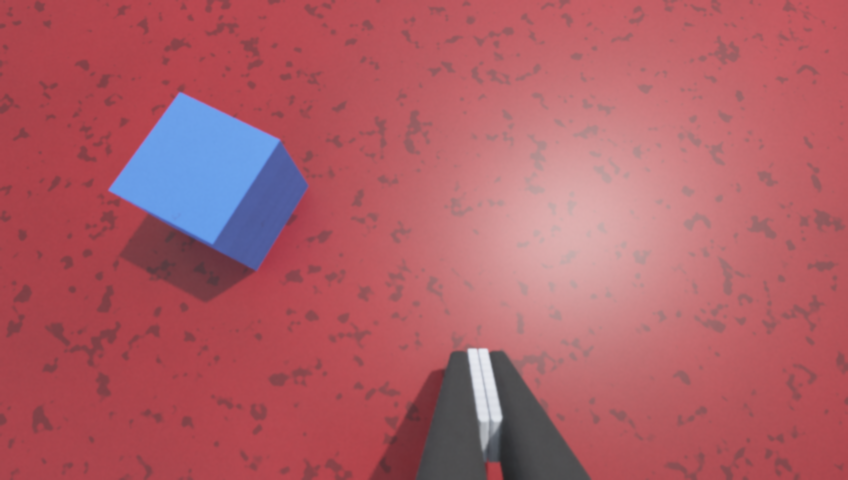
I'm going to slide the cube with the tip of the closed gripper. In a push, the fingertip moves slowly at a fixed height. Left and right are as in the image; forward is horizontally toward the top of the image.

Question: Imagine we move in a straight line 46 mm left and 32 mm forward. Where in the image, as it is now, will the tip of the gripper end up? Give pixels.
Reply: (260, 216)

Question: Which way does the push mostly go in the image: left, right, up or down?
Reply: left

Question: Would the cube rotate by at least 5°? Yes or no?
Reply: No

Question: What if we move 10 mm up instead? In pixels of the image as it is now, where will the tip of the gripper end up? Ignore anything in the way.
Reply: (482, 367)
